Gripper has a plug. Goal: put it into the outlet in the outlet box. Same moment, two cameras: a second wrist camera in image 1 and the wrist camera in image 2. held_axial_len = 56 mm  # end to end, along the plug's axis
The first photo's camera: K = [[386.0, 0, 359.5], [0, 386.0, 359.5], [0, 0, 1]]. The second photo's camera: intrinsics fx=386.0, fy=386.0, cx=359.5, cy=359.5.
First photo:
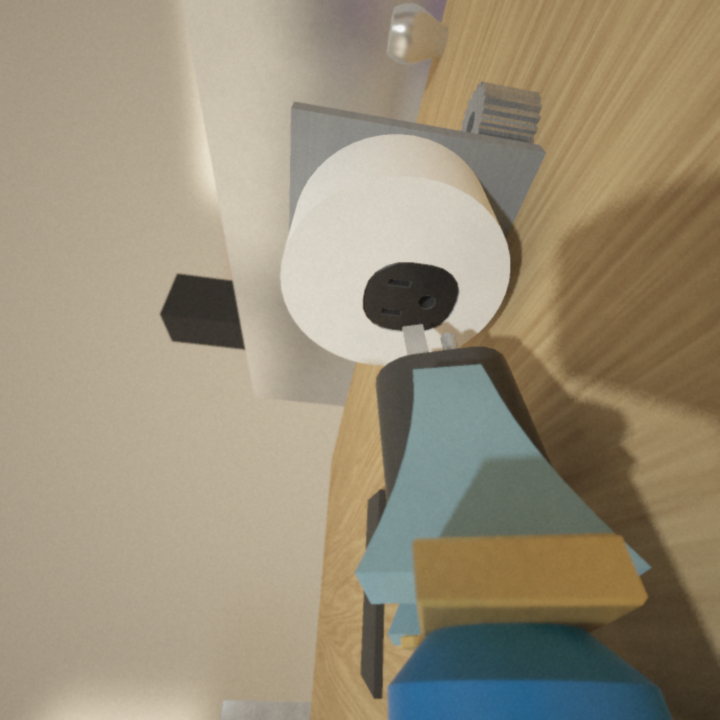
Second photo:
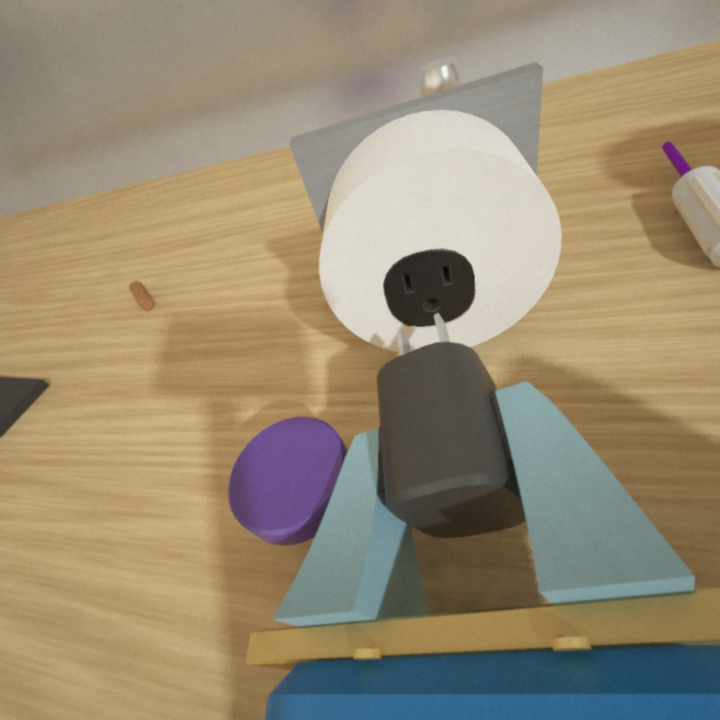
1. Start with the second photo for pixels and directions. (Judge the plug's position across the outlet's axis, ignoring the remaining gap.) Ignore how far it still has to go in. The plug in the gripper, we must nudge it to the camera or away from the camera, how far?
To the camera, 6.0 mm.
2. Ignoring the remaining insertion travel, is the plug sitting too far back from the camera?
Yes.
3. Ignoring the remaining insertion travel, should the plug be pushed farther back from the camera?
No.
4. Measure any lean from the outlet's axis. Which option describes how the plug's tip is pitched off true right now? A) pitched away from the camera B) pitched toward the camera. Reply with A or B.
B
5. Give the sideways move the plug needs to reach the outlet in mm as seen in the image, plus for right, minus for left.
+2.8 mm
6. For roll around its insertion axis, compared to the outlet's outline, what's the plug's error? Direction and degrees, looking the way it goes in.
Counterclockwise 16°
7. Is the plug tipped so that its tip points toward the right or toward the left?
Its tip points toward the left.
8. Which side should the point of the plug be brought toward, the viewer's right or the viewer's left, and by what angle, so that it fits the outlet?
The viewer's right, 2°
